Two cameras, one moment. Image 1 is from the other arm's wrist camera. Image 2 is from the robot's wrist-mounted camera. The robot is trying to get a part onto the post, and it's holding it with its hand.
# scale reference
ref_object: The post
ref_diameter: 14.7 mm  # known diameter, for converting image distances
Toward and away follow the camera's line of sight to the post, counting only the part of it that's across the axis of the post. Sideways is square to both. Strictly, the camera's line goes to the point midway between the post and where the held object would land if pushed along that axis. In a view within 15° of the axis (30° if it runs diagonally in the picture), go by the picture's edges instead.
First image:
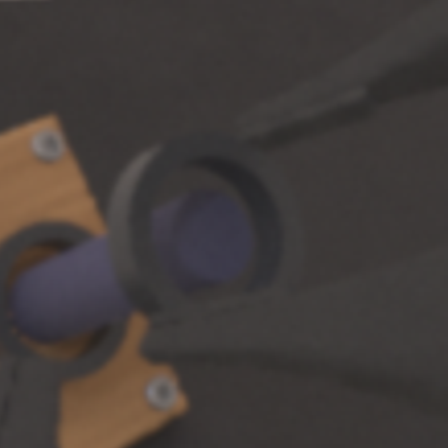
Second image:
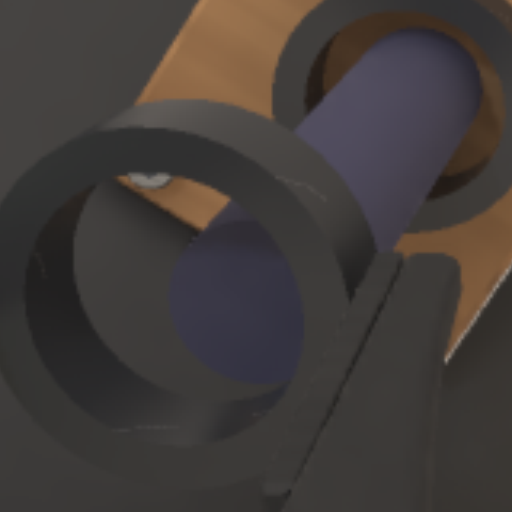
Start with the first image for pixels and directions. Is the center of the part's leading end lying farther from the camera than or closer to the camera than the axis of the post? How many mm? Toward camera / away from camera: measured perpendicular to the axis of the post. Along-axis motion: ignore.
5 mm closer

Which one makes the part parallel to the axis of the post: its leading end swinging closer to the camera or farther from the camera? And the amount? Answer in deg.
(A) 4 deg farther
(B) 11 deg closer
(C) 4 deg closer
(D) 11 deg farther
C

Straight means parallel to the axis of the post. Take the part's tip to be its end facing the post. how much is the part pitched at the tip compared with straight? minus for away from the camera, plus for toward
-4°
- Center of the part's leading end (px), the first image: [194, 239]
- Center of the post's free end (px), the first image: [213, 234]
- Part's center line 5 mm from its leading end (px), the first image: [211, 234]
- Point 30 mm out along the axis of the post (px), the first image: [334, 183]
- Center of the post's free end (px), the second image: [256, 302]
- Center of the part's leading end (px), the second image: [205, 273]
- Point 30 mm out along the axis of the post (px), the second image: [107, 499]
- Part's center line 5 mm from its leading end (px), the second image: [177, 299]
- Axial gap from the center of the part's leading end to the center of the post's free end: 1 mm
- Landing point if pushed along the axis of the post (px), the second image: [211, 266]
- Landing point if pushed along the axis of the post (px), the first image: [189, 241]

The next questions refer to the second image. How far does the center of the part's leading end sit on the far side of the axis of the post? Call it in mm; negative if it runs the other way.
0

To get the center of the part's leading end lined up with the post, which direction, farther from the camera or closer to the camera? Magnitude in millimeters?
0 mm
